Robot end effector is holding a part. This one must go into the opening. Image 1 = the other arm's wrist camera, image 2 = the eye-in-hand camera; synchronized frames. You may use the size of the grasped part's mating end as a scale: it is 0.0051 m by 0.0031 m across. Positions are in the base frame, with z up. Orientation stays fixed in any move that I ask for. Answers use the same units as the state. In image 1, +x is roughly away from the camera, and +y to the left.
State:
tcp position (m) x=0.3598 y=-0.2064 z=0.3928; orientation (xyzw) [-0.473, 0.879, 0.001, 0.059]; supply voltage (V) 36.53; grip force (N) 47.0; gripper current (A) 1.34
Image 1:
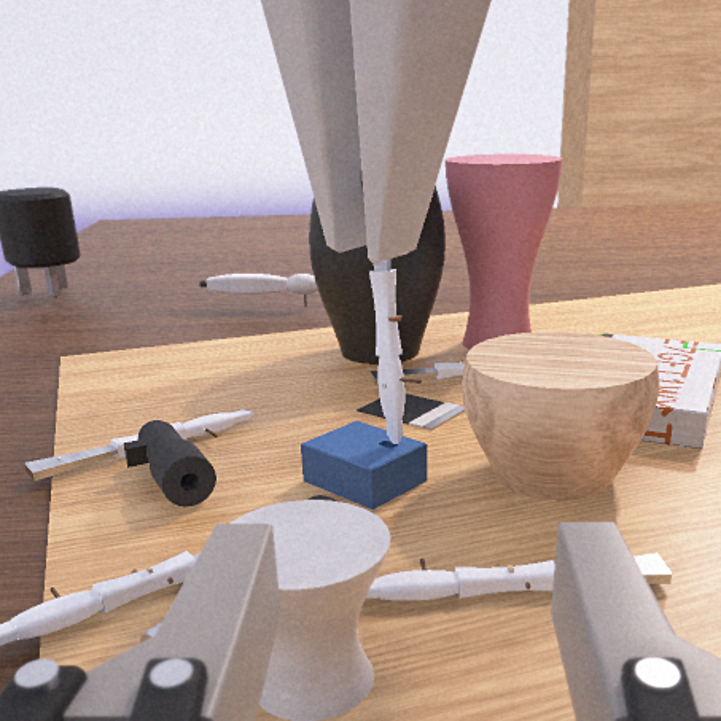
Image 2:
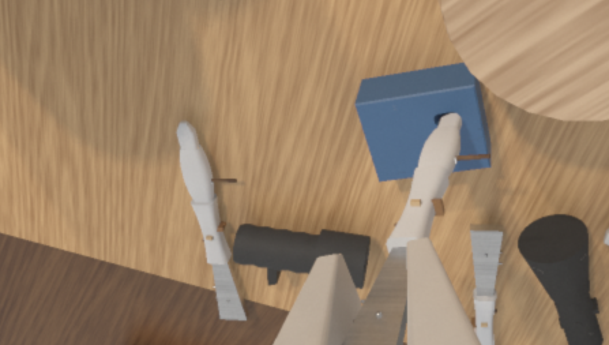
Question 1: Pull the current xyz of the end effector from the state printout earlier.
x=0.3598 y=-0.2064 z=0.3928
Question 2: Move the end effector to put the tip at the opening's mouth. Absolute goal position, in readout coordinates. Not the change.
x=0.3600 y=-0.2040 z=0.3923
